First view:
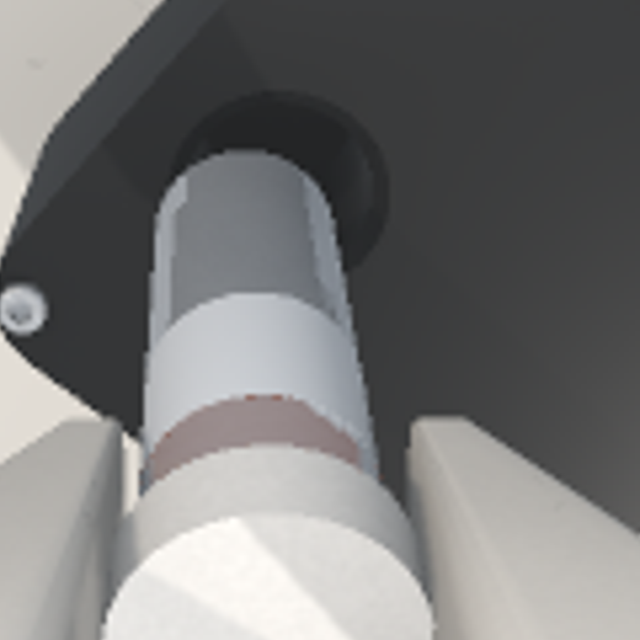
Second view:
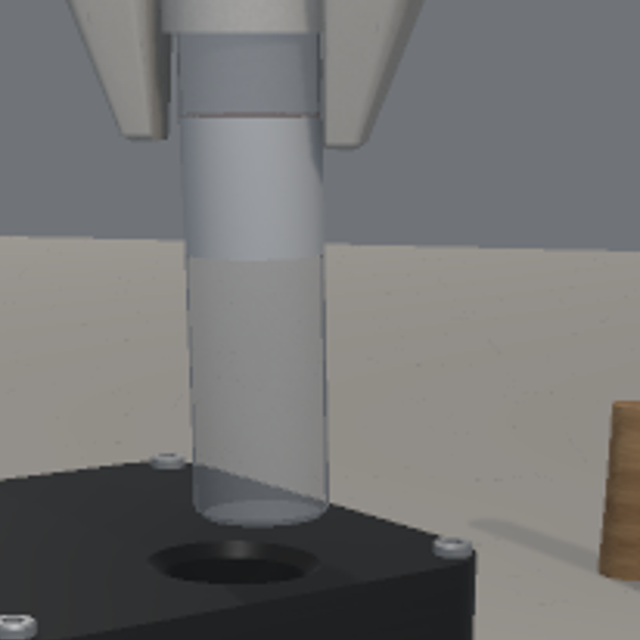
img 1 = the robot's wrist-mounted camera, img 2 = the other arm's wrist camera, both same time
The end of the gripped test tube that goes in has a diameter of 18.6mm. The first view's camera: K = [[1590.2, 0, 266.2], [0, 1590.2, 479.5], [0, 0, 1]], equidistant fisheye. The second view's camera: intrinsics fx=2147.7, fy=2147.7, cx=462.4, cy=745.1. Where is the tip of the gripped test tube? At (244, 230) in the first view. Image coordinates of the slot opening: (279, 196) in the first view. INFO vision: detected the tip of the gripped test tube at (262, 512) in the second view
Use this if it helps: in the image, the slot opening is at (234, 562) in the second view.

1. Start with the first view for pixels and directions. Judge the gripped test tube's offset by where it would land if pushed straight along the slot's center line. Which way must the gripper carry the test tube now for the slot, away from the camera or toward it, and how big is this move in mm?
Toward the camera, 1.1 mm.

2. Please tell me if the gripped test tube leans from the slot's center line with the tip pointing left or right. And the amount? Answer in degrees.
2° left

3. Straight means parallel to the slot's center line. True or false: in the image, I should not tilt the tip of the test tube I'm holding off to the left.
True

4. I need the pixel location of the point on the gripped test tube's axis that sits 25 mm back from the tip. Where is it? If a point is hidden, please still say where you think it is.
(250, 335)

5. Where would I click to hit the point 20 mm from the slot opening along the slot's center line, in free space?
(280, 271)

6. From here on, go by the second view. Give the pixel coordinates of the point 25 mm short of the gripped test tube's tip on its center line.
(257, 331)

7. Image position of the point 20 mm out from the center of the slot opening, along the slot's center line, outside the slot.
(234, 420)

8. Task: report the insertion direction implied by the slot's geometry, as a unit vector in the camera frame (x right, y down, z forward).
[-0.04, 0.94, 0.33]

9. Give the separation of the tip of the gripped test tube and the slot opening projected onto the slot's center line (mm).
7.0

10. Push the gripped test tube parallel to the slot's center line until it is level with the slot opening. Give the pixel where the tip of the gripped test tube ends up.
(262, 561)

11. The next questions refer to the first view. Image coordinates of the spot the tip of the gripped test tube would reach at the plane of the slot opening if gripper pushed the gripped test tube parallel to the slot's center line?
(245, 205)
